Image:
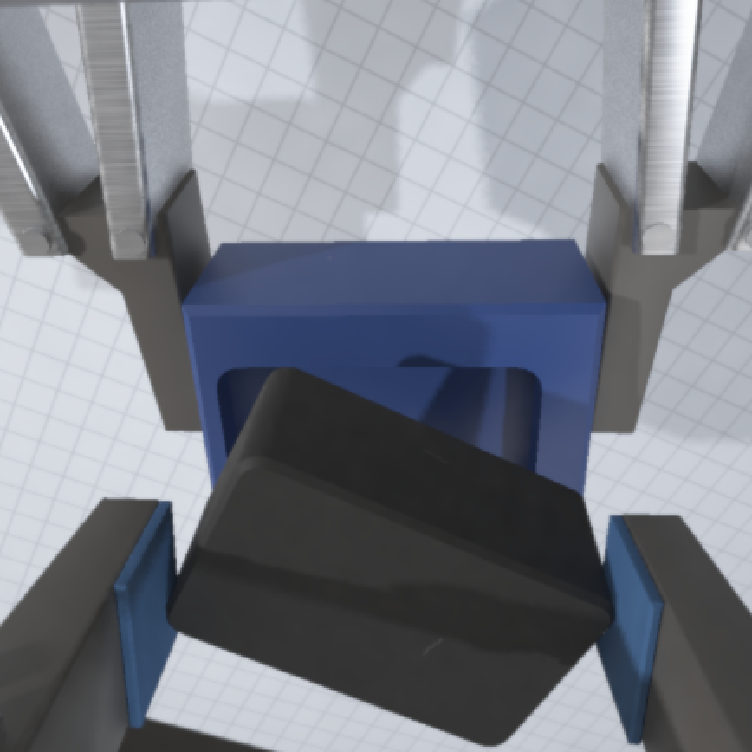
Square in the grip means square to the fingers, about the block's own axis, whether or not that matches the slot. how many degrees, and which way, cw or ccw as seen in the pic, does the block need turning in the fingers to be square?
25° ccw

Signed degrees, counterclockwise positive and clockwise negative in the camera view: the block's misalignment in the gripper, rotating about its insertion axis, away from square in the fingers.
-25°

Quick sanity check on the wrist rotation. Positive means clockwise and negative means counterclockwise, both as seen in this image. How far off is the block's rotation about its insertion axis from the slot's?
27°

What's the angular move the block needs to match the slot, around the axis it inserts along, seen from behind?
27 degrees counterclockwise

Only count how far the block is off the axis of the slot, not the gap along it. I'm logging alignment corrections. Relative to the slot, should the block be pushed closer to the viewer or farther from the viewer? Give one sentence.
It should be pushed farther from the viewer.

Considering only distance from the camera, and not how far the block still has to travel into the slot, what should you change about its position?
Move it farther from the camera

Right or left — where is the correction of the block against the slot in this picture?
Left

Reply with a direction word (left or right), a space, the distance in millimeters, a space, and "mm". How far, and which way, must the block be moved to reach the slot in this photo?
left 3 mm
